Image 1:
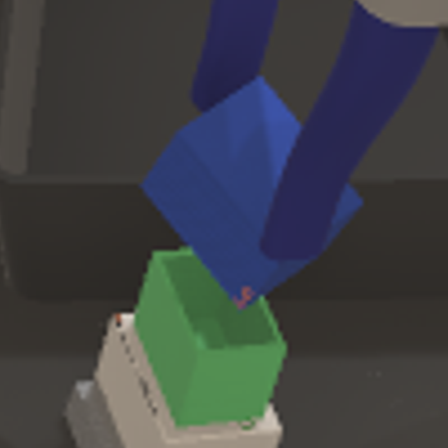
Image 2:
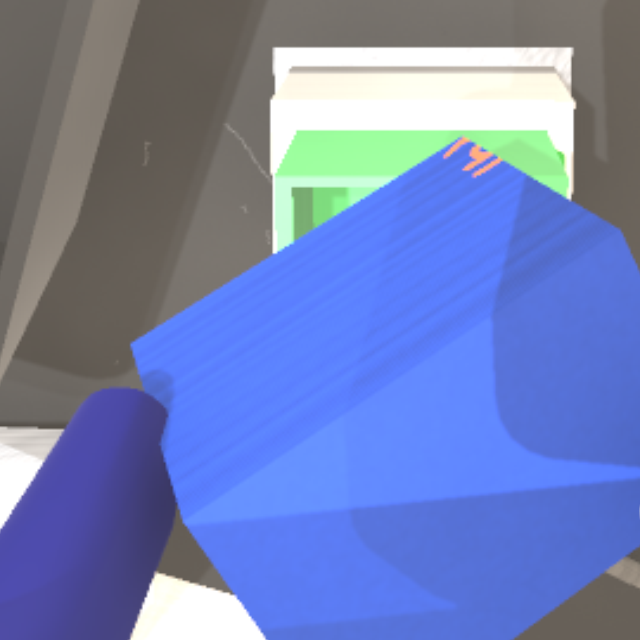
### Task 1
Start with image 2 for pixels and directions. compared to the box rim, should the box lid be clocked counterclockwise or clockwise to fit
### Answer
clockwise
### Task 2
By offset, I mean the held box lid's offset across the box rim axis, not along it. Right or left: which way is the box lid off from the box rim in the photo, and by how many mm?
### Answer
Left, 5.4 mm
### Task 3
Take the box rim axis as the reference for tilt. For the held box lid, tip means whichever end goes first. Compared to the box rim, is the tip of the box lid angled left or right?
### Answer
Left.
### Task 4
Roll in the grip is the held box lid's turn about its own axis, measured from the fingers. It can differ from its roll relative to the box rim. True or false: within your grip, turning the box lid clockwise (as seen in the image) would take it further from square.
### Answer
False
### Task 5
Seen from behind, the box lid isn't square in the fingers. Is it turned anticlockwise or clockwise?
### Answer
anticlockwise
